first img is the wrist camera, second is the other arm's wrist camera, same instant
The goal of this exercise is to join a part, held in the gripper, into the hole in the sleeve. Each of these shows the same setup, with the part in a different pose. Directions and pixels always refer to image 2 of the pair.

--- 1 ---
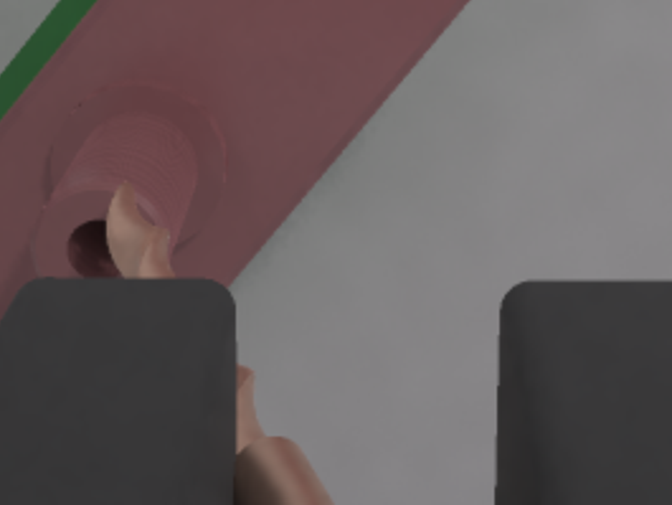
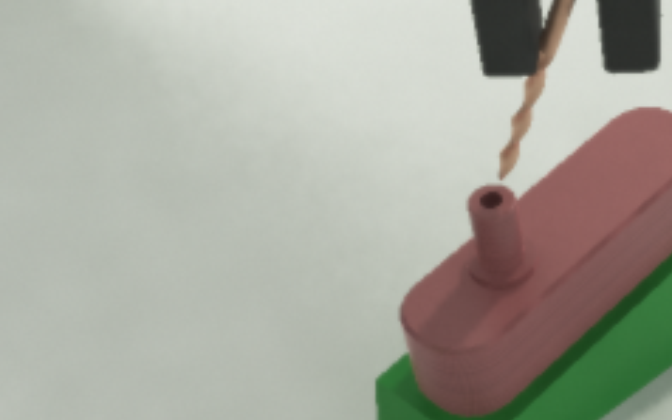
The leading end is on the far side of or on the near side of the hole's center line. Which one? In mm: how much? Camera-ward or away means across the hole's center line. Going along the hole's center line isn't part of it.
3 mm to the far side
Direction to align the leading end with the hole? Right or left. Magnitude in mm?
3 mm left
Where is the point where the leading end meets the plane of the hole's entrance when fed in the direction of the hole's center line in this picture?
[504, 184]
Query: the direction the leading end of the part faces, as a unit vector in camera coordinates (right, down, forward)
[-0.21, 0.67, 0.71]

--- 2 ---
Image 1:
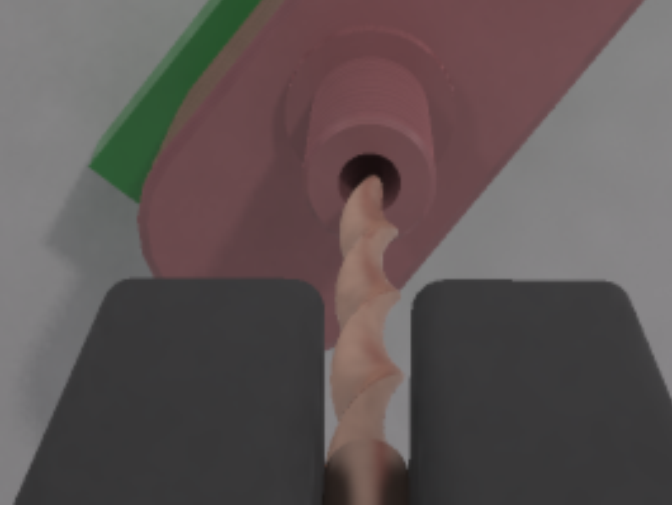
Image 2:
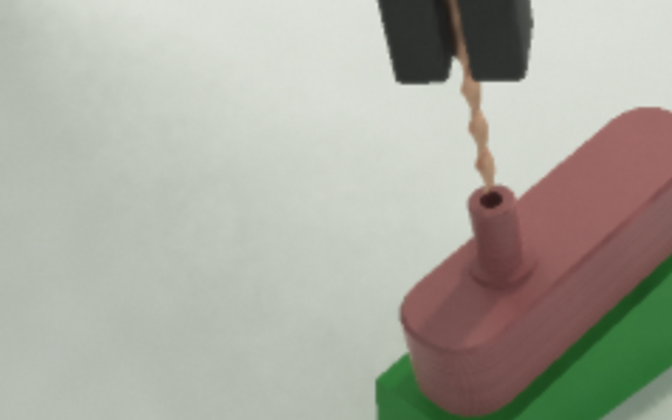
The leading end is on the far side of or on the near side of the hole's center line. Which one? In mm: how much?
0 mm
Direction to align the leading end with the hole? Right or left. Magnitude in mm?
0 mm
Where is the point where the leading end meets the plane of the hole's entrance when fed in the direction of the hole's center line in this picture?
[491, 200]
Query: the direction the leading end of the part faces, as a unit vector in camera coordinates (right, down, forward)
[0.15, 0.71, 0.69]

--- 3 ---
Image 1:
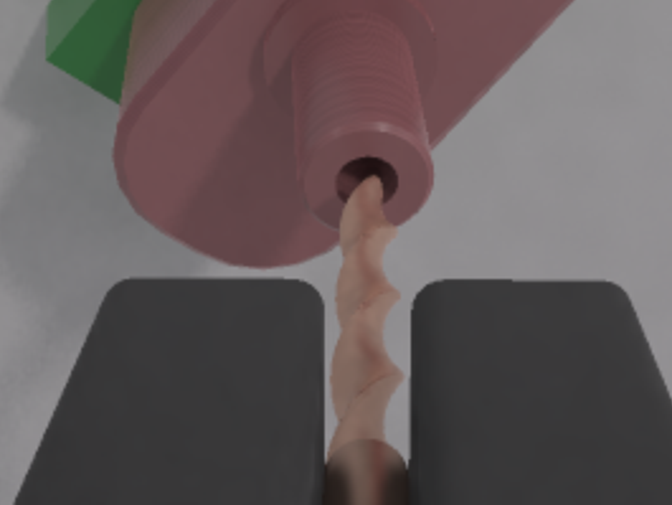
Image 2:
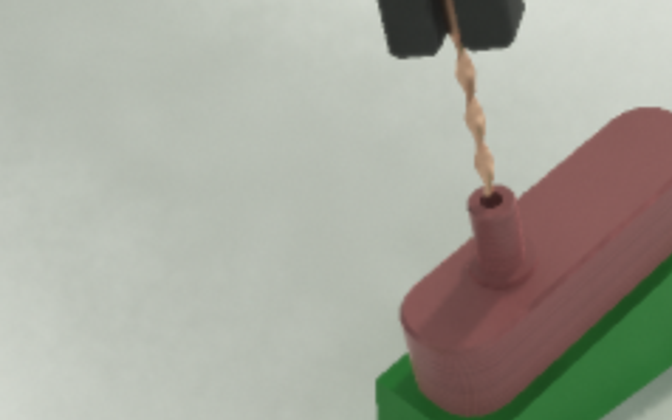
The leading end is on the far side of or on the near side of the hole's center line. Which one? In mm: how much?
0 mm
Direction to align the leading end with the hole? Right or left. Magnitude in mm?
0 mm
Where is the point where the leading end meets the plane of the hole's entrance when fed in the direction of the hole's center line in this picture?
[491, 199]
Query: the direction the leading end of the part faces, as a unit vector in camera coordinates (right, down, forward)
[0.19, 0.87, 0.45]

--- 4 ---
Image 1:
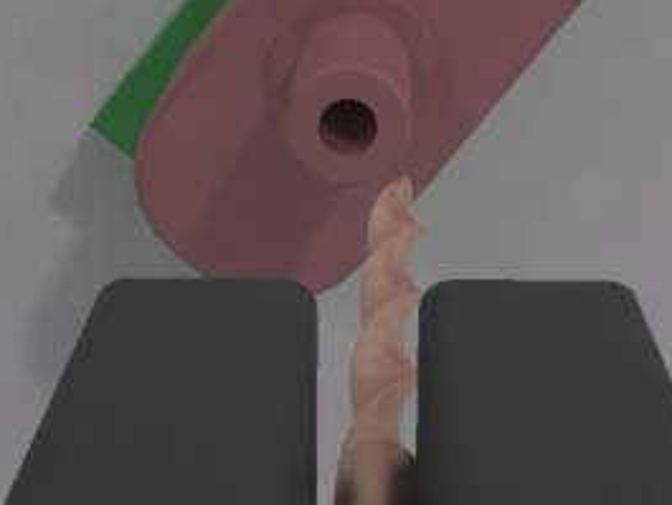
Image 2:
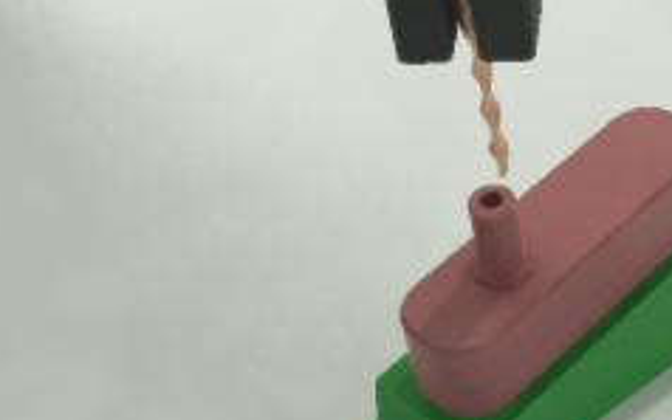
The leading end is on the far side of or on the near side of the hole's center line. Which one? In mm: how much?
3 mm to the near side
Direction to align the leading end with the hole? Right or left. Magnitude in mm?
3 mm left
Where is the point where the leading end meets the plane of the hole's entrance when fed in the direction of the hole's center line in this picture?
[509, 207]
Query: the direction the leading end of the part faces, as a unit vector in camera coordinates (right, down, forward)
[0.18, 0.71, 0.68]

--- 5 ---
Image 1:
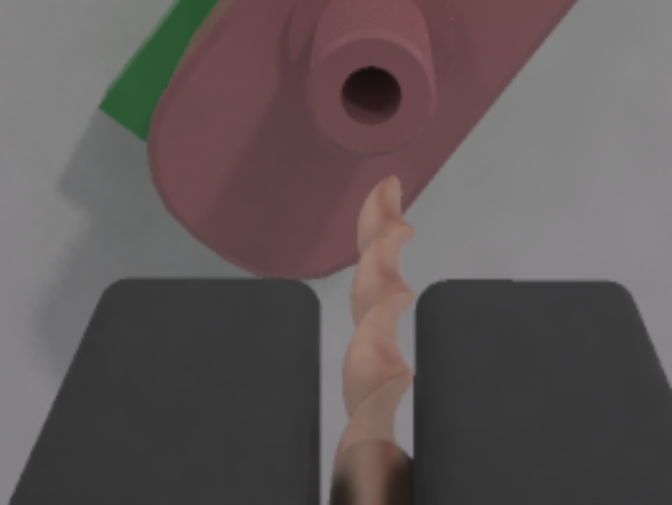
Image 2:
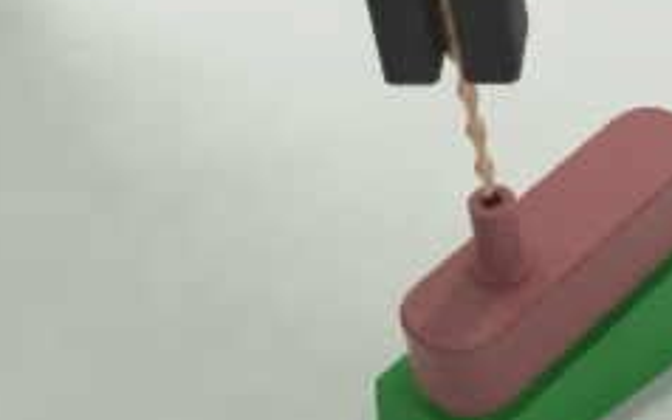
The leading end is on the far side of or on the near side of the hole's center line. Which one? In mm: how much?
5 mm to the near side
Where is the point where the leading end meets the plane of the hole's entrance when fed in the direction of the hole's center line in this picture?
[494, 219]
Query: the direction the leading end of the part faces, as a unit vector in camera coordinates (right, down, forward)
[0.17, 0.71, 0.68]
